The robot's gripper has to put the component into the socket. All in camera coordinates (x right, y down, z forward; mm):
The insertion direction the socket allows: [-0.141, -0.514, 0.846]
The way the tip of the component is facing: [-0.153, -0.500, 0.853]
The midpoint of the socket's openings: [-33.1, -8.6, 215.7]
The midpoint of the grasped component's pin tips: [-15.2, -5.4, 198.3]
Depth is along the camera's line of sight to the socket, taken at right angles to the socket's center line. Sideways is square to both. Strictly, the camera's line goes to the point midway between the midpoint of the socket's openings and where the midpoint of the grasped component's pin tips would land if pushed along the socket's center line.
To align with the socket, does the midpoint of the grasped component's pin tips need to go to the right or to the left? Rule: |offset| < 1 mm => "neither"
left

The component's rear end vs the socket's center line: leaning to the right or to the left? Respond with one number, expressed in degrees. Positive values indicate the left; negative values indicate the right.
-1

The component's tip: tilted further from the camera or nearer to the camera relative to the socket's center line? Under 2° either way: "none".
none

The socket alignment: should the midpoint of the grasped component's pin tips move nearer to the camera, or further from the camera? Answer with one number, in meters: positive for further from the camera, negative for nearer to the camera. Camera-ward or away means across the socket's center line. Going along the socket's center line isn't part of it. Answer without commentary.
0.0060
